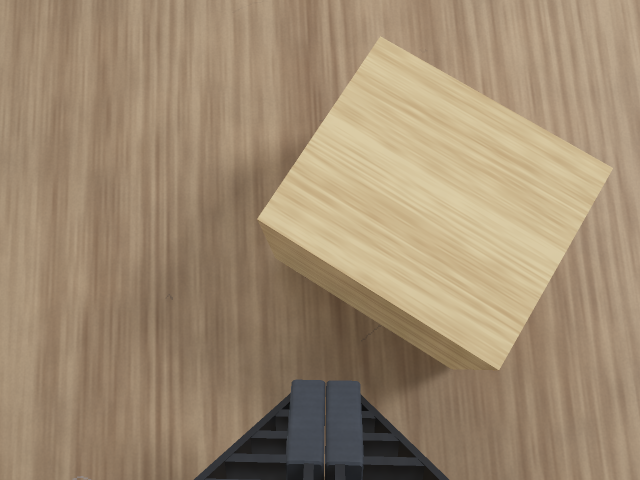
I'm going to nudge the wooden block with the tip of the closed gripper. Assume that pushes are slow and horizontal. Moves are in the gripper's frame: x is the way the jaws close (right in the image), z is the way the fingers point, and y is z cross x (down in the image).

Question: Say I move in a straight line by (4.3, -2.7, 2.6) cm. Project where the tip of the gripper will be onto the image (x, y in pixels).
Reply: (493, 246)

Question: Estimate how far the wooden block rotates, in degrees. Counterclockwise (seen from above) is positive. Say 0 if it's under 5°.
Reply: 34
